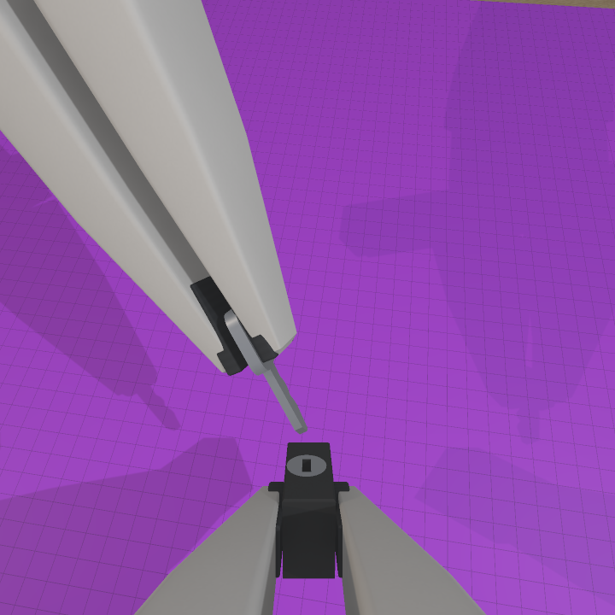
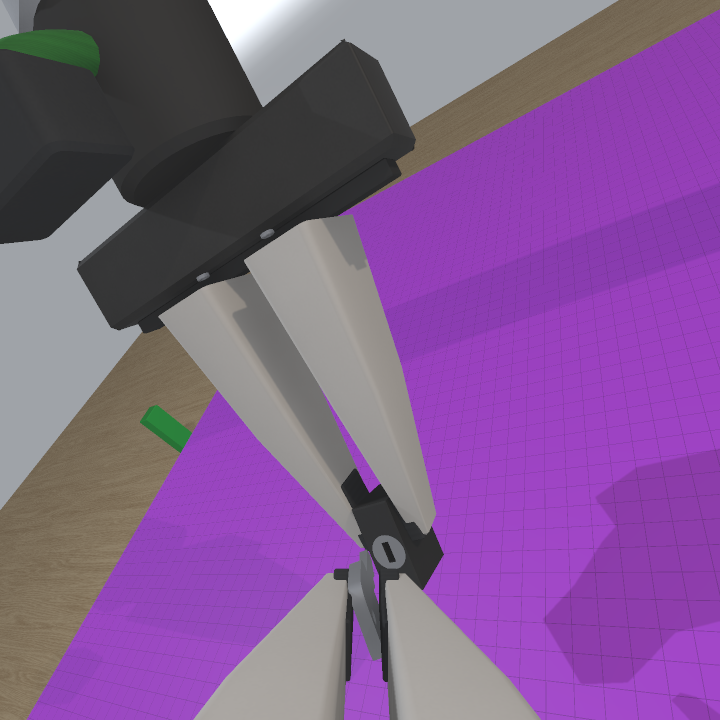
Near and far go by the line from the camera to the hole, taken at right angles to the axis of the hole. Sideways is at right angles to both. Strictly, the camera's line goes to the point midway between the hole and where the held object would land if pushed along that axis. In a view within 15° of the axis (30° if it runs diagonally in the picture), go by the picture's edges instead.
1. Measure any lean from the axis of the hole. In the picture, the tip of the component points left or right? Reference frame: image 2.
left

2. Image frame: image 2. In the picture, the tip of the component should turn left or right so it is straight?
right

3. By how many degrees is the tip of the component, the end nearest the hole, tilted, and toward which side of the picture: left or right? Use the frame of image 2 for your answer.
15° to the left

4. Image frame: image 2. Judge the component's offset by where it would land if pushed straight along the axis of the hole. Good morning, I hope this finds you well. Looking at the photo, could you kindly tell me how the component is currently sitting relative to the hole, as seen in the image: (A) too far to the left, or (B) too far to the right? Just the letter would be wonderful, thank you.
A

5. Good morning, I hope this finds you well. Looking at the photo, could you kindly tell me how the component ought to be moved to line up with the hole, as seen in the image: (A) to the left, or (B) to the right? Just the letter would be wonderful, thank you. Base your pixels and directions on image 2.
B

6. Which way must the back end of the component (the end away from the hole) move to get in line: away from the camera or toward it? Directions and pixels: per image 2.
Away from the camera

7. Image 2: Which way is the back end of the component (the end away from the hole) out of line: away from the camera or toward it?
Toward it

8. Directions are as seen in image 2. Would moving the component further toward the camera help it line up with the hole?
No

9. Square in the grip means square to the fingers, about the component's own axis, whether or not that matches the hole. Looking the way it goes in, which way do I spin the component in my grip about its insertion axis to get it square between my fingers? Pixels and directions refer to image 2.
Clockwise
